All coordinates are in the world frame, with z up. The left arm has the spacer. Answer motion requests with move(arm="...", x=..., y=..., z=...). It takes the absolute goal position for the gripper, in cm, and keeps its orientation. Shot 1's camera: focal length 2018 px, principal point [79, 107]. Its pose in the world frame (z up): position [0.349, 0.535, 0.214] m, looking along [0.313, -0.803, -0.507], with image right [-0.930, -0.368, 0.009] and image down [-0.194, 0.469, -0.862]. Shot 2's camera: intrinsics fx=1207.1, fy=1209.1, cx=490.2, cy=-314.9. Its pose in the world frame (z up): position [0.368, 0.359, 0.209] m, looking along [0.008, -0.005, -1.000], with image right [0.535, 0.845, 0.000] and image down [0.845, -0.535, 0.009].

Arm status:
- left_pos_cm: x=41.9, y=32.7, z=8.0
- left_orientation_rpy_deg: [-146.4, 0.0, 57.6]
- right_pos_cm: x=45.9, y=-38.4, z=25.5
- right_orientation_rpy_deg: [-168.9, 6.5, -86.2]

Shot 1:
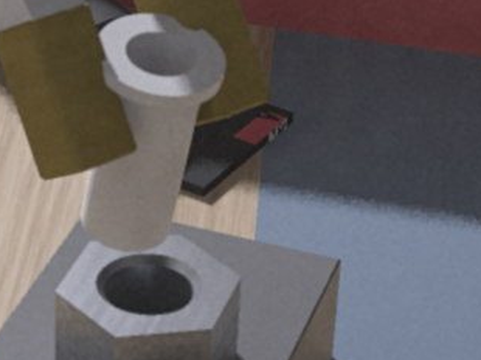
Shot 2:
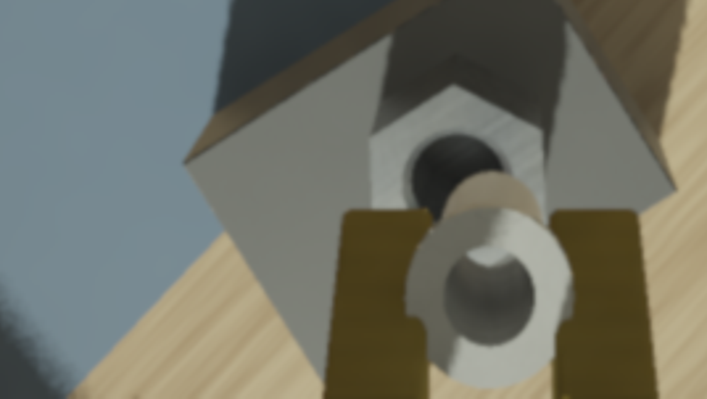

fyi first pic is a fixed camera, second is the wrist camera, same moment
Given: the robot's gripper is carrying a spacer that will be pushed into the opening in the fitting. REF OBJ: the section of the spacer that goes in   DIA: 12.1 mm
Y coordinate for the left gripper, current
32.7

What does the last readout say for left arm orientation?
[-146.4, 0.0, 57.6]
